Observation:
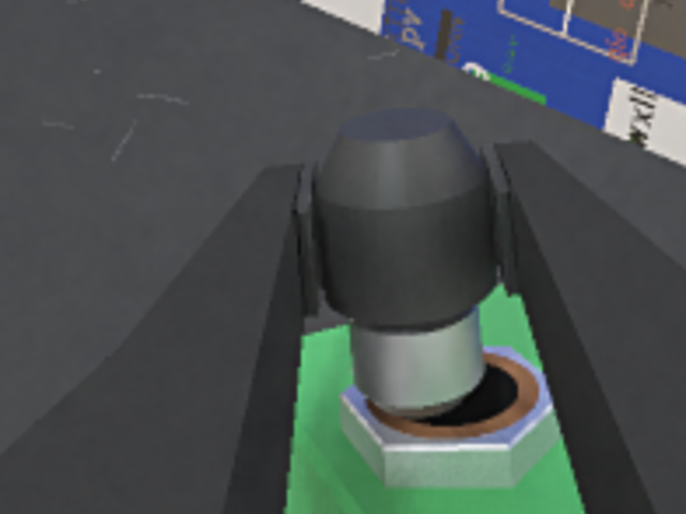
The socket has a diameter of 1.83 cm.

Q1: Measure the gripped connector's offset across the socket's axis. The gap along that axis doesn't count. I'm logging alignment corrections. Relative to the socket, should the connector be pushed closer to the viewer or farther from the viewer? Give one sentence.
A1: It should be pushed farther from the viewer.

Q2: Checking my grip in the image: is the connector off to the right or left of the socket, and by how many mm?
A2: Left, 4 mm

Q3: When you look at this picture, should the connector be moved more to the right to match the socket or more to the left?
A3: right

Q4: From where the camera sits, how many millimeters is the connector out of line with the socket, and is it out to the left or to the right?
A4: 4 mm, to the left
